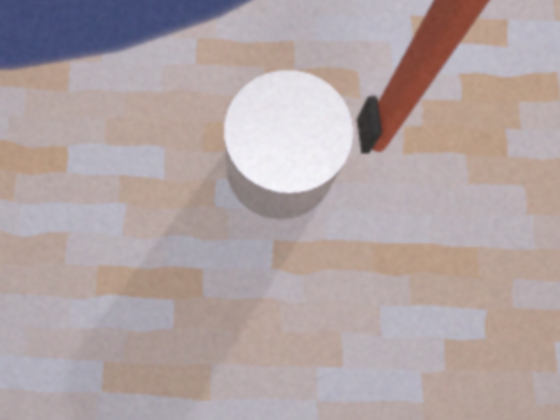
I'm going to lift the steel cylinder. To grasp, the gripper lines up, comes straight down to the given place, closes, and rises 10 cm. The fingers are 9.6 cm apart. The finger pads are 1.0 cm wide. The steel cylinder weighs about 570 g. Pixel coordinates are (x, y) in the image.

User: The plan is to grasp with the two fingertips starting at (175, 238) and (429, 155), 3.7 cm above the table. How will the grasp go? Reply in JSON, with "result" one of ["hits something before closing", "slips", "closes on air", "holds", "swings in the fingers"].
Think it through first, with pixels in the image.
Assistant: Way in: clear.
The fingers overlap it by 0.8 cm from their tips.
They meet a corner or a slope.
That's too steep for friction to hold.
Answer: {"result": "slips"}
